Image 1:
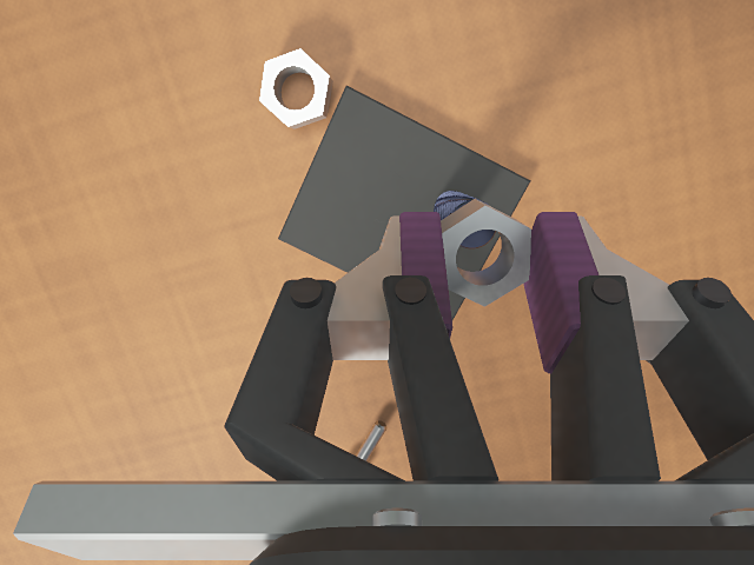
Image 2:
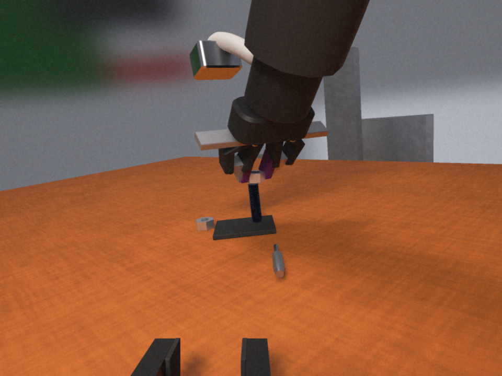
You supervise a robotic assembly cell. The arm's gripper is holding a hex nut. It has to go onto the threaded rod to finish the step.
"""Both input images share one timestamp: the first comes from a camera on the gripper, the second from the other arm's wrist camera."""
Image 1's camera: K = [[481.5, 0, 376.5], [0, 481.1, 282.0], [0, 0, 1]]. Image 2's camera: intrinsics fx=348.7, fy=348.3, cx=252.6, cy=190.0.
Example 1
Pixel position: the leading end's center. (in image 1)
[474, 246]

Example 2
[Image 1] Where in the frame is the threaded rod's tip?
[473, 225]

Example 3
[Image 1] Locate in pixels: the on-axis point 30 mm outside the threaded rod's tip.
[508, 251]

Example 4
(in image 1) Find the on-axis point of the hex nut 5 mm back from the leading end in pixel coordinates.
[480, 252]

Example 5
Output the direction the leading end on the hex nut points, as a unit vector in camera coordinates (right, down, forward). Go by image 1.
[-0.02, -0.31, 0.95]

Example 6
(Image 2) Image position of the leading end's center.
[254, 181]

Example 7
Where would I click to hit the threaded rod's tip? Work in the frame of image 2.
[252, 183]

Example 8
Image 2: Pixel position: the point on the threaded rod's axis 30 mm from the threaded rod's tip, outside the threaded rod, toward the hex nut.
[249, 150]

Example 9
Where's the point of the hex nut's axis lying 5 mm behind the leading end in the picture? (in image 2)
[254, 175]

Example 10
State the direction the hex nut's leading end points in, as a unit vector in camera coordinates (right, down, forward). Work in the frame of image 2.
[0.02, 0.97, 0.26]

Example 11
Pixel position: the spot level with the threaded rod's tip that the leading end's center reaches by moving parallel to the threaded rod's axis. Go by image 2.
[254, 184]

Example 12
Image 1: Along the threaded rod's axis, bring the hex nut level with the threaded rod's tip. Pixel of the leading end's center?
[472, 244]

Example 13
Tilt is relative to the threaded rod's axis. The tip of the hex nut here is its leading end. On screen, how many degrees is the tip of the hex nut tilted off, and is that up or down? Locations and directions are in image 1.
5°, up

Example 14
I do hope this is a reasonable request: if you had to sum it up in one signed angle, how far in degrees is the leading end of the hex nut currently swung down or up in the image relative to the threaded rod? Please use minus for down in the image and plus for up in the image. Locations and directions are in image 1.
+5°

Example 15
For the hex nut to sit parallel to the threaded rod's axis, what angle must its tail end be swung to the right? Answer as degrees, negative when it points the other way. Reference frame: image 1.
-3

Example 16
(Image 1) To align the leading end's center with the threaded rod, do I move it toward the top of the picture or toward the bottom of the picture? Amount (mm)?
Up, 4 mm

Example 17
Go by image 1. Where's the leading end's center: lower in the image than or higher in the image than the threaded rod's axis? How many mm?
Lower, 4 mm

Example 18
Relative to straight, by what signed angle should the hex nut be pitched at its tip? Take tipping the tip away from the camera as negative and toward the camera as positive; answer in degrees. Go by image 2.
+3°

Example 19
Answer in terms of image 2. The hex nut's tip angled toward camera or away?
away
